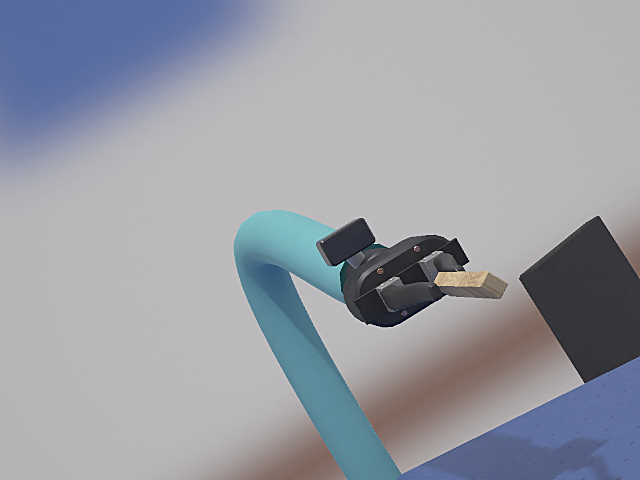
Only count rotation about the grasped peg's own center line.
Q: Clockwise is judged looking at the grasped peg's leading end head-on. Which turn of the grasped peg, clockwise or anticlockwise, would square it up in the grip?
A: Clockwise
